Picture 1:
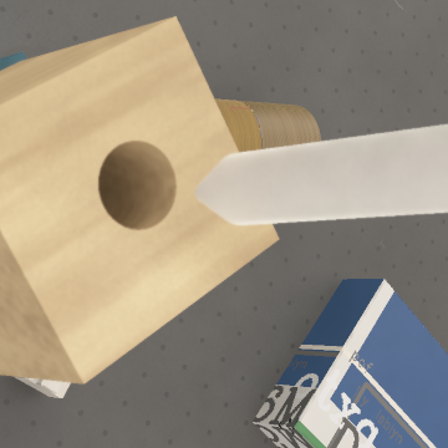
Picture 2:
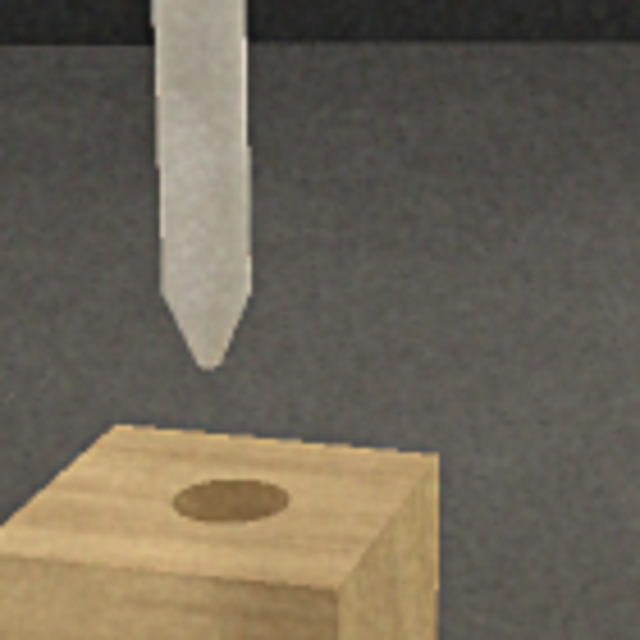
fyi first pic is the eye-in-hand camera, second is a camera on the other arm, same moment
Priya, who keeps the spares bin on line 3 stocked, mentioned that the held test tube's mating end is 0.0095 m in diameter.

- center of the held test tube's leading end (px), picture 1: (202, 192)
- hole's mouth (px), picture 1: (138, 185)
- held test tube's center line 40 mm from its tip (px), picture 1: (411, 172)
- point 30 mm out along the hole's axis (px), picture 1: (265, 170)
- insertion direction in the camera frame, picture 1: [-0.72, 0.07, 0.69]
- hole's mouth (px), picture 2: (231, 500)
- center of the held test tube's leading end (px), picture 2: (209, 363)
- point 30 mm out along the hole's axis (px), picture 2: (225, 249)
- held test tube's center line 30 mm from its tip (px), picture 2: (202, 101)
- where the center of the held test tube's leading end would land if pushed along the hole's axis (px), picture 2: (212, 504)
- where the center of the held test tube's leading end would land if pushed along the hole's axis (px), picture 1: (134, 199)

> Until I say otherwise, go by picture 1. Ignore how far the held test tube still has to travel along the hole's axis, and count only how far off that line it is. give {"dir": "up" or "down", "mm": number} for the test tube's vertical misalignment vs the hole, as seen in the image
{"dir": "down", "mm": 2.0}

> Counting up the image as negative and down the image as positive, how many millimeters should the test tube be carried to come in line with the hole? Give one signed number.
-2.0 mm

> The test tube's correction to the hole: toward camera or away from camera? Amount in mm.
Away from camera, 0.9 mm.

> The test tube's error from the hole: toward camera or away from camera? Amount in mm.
Toward camera, 0.9 mm.

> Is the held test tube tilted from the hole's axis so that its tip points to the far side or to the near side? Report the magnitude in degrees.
0°

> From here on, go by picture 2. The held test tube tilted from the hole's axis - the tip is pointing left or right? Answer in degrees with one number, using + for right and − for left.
0
